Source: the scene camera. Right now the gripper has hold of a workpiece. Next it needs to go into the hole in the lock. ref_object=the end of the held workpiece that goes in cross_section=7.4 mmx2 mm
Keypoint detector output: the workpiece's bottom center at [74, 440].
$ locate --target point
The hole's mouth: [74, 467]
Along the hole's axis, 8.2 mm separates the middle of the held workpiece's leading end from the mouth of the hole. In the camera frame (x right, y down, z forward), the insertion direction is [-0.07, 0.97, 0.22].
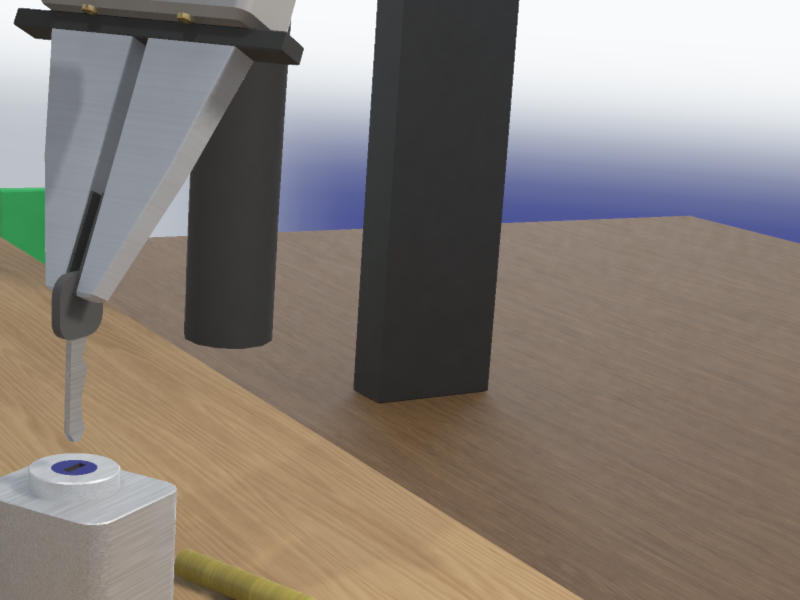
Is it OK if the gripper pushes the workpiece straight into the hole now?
Yes. It's lined up and straight, so slide it straight in.
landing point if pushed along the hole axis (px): [74, 467]
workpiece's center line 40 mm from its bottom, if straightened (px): [77, 307]
